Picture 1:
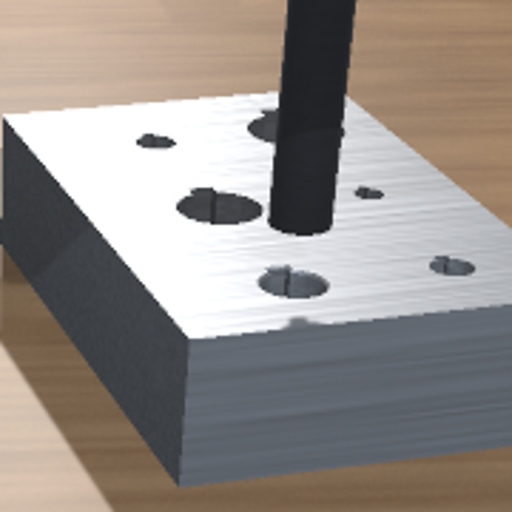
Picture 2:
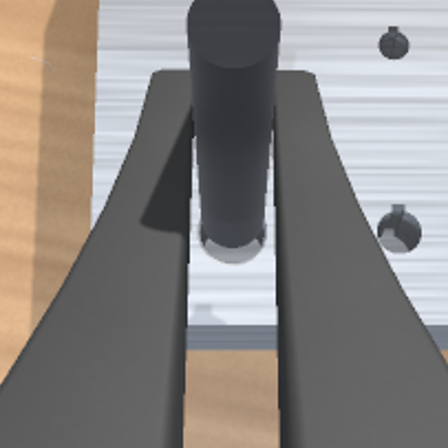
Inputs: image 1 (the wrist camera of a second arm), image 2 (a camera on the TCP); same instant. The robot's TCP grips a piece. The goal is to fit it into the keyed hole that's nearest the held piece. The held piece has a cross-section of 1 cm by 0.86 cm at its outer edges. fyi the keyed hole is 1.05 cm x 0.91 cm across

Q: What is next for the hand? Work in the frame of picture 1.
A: It's lined up and straight, so slide it straight in.
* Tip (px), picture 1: [299, 223]
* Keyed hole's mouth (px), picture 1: [293, 283]
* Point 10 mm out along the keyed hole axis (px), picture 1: [300, 214]
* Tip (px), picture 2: [232, 217]
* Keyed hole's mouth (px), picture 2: [232, 231]
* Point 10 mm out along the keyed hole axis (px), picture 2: [232, 214]
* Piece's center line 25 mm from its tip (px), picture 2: [232, 167]
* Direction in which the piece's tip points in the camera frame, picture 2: [-0.04, 0.31, 0.95]
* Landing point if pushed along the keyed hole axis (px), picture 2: [232, 232]
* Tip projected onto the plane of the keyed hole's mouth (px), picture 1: [293, 284]
